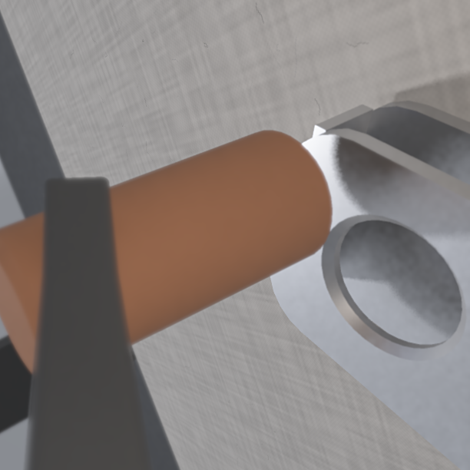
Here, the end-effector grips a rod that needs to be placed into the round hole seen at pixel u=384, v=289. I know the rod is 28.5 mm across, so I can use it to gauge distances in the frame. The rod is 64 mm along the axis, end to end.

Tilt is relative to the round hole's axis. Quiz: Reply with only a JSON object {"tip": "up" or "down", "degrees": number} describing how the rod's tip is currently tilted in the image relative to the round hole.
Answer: {"tip": "down", "degrees": 2}

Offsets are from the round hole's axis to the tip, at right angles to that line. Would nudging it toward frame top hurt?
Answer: Yes

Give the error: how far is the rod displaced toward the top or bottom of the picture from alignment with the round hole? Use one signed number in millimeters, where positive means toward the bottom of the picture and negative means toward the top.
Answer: -27.8 mm

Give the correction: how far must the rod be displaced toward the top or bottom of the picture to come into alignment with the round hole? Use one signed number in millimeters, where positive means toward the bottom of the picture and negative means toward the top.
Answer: +27.8 mm

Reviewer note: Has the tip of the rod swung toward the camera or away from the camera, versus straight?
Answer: The tip has swung 3° away from the camera.

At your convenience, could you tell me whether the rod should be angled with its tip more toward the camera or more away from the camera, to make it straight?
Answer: Toward

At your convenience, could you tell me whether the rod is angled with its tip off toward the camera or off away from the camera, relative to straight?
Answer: Away
